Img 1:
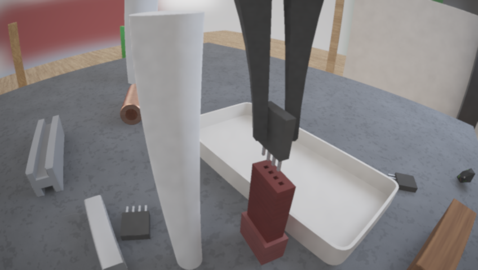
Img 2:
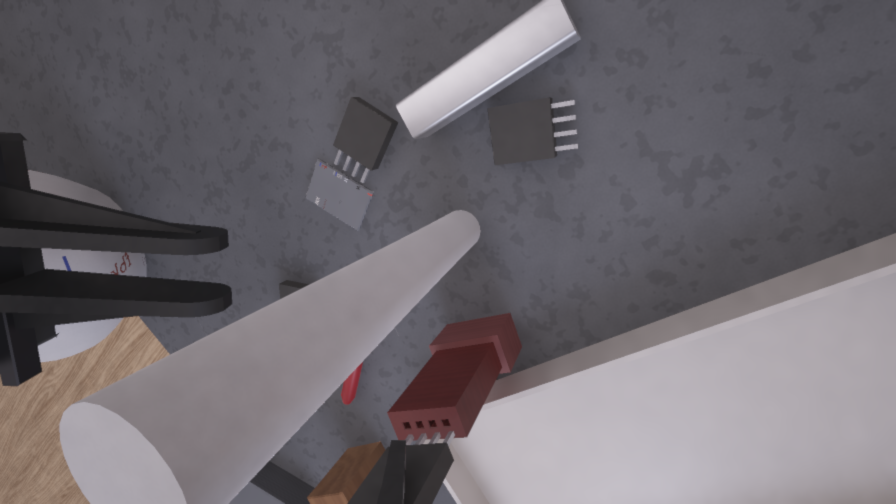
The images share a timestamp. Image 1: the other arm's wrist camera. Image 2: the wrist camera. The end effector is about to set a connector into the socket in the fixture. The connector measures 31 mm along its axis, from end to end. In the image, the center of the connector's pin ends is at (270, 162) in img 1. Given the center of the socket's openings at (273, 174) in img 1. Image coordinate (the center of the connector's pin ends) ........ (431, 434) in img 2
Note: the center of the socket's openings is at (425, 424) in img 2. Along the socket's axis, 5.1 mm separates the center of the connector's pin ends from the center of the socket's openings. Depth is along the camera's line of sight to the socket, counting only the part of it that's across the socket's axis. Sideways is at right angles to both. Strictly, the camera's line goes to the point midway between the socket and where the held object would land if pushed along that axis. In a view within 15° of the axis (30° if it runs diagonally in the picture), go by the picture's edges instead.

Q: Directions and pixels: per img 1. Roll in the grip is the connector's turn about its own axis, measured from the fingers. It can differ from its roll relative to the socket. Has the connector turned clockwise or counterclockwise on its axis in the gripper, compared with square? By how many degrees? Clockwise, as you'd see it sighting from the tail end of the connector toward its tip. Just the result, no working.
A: Counterclockwise, 23°
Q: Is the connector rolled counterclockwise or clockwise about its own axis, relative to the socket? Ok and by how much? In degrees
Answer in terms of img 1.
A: Counterclockwise, 1°
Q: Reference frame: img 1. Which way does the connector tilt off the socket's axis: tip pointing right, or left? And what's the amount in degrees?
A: 0°
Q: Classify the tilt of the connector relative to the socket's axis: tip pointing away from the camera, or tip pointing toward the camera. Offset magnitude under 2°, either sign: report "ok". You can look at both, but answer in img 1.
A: ok
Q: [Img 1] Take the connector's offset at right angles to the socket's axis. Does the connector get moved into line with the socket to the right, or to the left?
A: right
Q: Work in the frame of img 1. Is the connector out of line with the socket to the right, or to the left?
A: left
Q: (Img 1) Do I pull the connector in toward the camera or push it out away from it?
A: Pull it in toward the camera, 3.7 mm.
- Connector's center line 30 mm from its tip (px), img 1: (277, 112)
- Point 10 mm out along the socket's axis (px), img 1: (275, 159)
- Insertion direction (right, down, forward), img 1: [-0.06, 0.87, 0.49]
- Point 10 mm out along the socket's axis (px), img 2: (412, 445)
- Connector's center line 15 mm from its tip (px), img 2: (410, 469)
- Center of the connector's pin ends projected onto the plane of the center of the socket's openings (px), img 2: (437, 424)
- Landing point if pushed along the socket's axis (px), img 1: (269, 169)
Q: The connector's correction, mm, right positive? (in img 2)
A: -3.2 mm
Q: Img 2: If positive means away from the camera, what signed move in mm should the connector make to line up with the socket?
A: +3.0 mm
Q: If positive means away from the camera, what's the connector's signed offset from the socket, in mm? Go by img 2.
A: -3.0 mm
